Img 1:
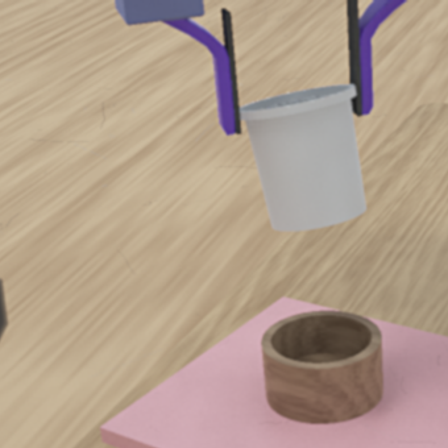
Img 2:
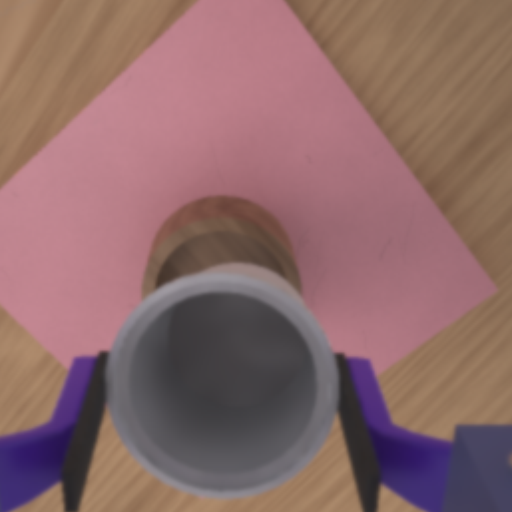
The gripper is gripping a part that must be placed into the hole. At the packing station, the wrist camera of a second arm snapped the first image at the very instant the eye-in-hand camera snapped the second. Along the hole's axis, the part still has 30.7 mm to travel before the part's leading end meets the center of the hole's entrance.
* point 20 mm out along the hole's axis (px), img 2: (221,339)
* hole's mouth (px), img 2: (221,296)
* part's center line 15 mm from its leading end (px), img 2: (229,362)
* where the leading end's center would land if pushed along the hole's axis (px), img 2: (235,272)
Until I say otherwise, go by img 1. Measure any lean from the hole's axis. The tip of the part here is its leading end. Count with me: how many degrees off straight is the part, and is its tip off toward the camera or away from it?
10 degrees, toward the camera.
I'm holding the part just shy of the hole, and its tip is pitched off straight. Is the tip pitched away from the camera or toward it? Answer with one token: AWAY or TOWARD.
TOWARD
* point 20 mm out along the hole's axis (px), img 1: (317,266)
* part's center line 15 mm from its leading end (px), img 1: (307,157)
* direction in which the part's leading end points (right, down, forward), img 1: [0.20, 0.93, 0.30]
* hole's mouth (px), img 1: (321,338)
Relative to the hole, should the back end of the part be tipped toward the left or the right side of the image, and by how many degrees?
Toward the right side, 8 degrees
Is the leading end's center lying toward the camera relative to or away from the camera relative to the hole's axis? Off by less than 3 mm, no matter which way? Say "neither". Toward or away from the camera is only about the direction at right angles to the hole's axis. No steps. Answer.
away
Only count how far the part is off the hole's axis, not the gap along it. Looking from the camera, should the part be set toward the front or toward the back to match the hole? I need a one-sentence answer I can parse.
It should be set toward the front.
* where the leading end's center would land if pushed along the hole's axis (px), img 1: (325,327)
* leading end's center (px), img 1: (319,217)
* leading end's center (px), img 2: (237,338)
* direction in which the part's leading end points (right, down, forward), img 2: [0.10, -0.27, 0.96]
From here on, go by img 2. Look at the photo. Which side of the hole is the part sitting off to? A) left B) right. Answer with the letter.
B
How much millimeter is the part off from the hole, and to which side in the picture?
2.6 mm to the right
